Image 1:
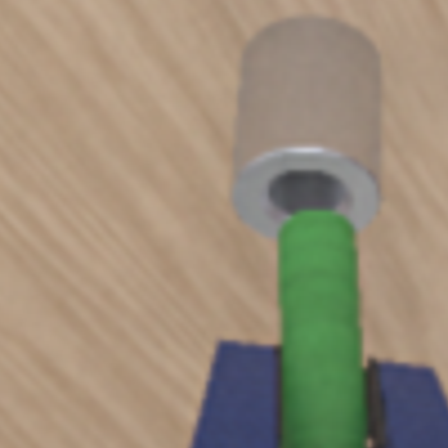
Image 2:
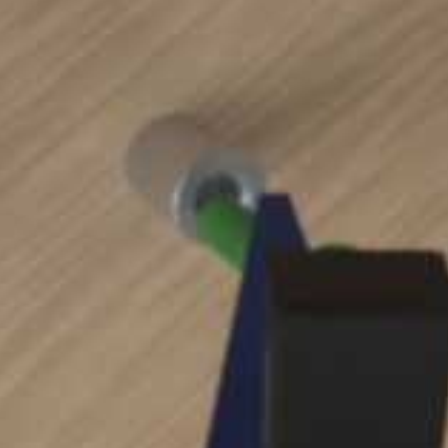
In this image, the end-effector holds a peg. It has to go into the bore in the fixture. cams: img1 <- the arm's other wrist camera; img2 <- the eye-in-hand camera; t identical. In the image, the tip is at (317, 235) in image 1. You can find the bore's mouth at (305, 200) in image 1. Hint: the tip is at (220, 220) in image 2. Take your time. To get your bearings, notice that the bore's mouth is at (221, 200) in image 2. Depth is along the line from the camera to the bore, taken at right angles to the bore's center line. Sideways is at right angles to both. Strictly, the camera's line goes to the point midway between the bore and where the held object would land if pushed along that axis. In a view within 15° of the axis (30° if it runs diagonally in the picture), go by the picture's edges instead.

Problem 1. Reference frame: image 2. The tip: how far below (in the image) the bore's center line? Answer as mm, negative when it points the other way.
3.3
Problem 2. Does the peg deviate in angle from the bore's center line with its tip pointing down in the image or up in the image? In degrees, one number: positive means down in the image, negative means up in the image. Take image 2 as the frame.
0.1
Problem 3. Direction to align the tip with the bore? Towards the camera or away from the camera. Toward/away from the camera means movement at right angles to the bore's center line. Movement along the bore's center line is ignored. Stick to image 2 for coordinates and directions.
away
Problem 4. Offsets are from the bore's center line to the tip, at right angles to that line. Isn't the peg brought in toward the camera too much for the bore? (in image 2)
Yes
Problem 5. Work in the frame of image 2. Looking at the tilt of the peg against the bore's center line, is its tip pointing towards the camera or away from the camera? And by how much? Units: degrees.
3.6° away
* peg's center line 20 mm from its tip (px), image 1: (321, 356)
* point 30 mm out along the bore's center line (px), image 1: (299, 379)
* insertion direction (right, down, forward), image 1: [0.04, -0.82, 0.58]
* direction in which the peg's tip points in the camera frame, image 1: [-0.01, -0.80, 0.60]
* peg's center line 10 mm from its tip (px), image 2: (243, 238)
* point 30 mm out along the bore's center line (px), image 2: (297, 258)
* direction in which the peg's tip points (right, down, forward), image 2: [-0.43, -0.34, 0.84]
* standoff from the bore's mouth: 10.6 mm
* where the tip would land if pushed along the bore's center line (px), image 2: (196, 201)
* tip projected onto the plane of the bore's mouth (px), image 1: (319, 175)
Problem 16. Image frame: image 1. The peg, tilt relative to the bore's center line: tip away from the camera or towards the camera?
away
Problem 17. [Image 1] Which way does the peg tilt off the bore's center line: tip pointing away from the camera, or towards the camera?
away
